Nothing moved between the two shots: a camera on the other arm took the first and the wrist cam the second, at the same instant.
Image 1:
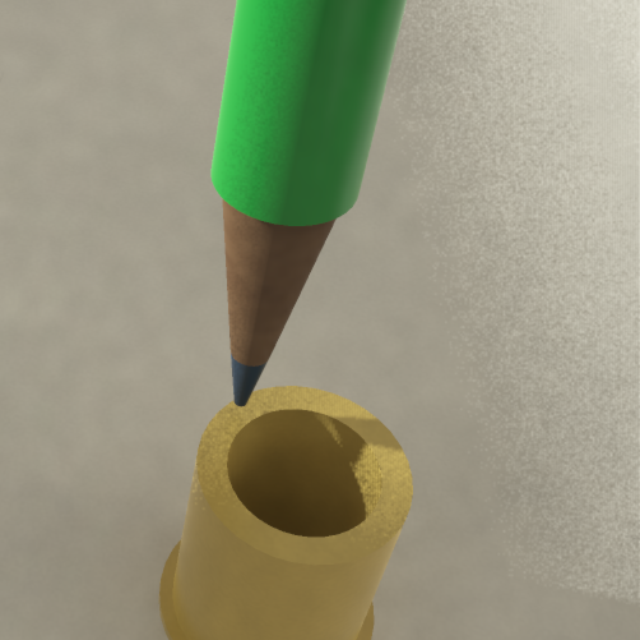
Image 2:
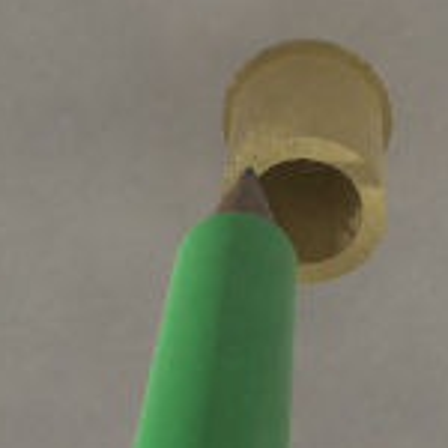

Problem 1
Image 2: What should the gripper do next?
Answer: Tilt the grasped piece's rear end 6° away from the viewer, pivoting on its leading end. Move the grasped piece 10 mm to the right and 8 mm away from the viewer. Then guide it straight in.
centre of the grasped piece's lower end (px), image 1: (240, 401)
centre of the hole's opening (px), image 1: (303, 470)
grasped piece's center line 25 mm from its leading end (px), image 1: (267, 265)
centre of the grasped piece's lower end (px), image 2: (249, 171)
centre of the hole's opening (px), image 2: (303, 212)
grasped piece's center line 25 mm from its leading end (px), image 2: (241, 230)
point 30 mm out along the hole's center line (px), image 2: (299, 306)
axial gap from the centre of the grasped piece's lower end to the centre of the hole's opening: 2 mm
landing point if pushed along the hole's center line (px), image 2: (250, 165)
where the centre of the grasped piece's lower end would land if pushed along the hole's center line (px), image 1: (238, 410)
